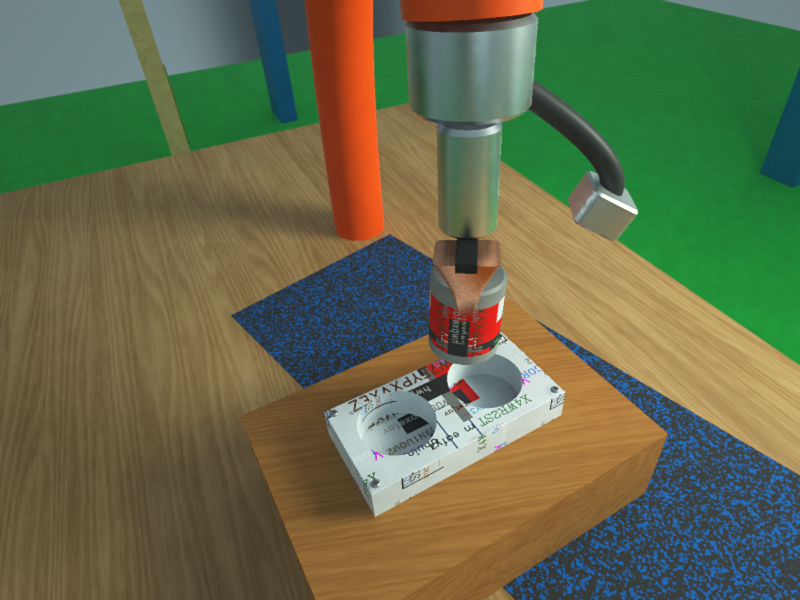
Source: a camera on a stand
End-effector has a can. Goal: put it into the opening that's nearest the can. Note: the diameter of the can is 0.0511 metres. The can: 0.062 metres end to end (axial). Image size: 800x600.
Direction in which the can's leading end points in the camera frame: [-0.01, 0.81, 0.59]
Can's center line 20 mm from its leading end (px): (464,321)
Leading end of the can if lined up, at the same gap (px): (486,349)

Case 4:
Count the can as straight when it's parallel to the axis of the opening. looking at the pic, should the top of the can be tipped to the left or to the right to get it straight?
left

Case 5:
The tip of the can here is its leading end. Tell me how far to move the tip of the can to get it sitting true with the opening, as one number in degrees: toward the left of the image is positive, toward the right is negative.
-3°
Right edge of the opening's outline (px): (522,380)
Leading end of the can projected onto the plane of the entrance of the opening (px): (462,372)
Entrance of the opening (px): (484,378)
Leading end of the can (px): (463,342)

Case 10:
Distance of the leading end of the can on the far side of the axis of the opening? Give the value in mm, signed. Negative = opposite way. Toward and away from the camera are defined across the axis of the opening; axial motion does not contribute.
6

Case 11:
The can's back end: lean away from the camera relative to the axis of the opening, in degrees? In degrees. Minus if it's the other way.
3

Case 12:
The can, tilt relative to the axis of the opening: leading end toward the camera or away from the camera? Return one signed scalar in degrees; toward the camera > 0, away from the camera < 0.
3
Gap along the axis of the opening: 31 mm
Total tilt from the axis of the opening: 4°
